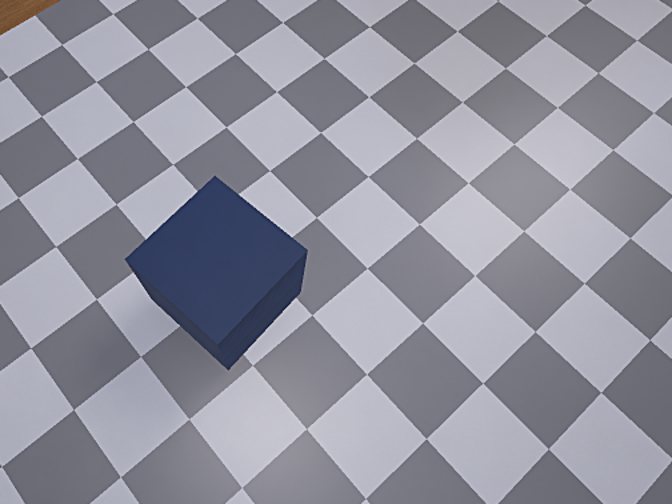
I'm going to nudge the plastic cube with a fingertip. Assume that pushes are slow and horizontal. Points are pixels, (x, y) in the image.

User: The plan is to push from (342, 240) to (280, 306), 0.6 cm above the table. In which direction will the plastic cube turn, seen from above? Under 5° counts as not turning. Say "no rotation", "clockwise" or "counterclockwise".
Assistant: clockwise
